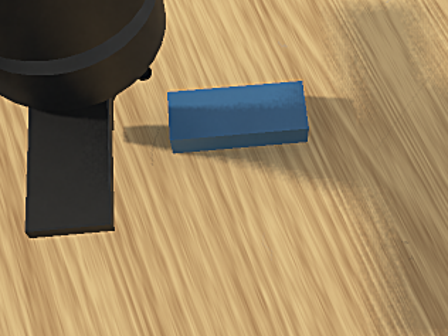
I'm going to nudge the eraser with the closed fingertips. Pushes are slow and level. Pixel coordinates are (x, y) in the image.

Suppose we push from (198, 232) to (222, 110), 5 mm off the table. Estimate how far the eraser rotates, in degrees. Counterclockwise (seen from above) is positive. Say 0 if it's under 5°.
-23
